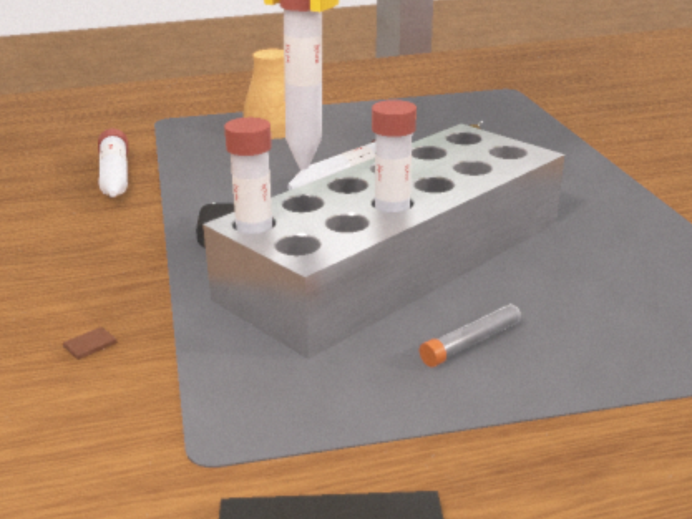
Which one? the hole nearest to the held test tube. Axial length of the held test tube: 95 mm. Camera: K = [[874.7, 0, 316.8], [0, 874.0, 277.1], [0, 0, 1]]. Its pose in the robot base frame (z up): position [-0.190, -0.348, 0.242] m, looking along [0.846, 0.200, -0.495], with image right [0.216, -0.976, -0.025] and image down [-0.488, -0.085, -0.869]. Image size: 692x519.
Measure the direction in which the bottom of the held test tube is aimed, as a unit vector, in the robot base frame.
[0.00, 0.03, -1.00]
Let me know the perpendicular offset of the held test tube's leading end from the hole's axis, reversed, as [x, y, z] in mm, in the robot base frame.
[-1.6, 0.7, 0.0]
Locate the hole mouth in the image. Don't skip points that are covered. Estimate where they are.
(303, 203)
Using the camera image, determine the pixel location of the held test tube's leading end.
(303, 168)
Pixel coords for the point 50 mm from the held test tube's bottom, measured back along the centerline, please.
(303, 74)
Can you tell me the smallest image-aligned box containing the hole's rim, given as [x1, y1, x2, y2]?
[282, 194, 323, 212]
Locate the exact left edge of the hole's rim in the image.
(282, 204)
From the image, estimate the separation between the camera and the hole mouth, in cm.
46.9 cm
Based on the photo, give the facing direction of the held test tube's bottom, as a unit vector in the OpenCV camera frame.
[0.00, 0.87, 0.50]
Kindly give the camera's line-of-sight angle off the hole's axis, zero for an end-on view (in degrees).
65°
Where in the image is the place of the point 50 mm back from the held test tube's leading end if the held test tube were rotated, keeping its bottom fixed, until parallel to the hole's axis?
(300, 74)
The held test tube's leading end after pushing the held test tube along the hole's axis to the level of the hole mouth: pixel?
(304, 202)
